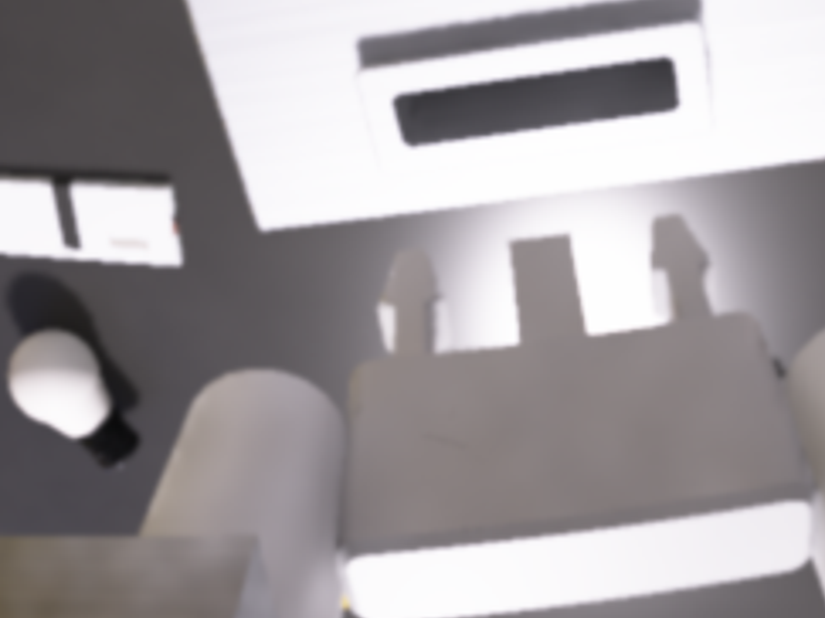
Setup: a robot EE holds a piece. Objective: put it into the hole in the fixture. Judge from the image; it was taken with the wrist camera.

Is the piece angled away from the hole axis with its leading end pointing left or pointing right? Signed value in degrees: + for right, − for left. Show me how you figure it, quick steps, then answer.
Leading end at (542, 259)
30 mm back along its center line: (569, 466)
If it were straight, that would be at (532, 471)
The difference has a component of 36.9 px right
At about 12.41 px/mm, that's 36.9 / 12.41 = 3.0 mm
Its tail end leans asin(3.0 / 30) = 6° that way, so its leading end points left
Final answer: -6

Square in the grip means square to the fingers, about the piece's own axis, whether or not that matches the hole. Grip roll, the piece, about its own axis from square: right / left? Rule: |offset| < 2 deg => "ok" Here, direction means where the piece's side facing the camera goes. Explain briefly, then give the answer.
Across its leading end, its midline runs from (401, 278) to (683, 240)
Square in the fingers, that would run from (400, 273) to (683, 245)
So it's rolled about 3° left
Final answer: Left

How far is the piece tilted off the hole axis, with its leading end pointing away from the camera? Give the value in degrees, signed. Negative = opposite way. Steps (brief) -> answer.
Leading end at (542, 259)
30 mm back along its center line: (569, 466)
If it were straight, that would be at (532, 471)
The difference has a component of 5.3 px toward the camera
At about 8.72 px/mm, that's 5.3 / 8.72 = 0.6 mm
Its tail end leans asin(0.6 / 30) = 1° that way, so its leading end points away from the camera
Final answer: 1

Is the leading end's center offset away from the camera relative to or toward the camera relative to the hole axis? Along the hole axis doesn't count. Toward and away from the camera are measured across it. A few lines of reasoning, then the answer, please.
Leading end at (542, 259), hole at (535, 102)
Gap along the axis ≈ 22.0 mm
Pushed straight in, it lands at (547, 151)
Its miss has a component of 47.8 px away from the camera
Scale that way ≈ 7.64 px/mm
Offset = 47.8 / 7.64 = 6.3 mm
Final answer: Away

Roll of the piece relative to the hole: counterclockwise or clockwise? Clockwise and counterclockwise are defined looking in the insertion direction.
Clockwise

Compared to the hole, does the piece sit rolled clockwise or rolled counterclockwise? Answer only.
Clockwise
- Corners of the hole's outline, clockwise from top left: (388, 93), (675, 53), (683, 112), (402, 150)
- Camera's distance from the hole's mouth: 13.7 cm
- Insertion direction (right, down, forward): [0.10, -0.48, 0.87]
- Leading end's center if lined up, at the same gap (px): (529, 206)
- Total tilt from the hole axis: 6 deg
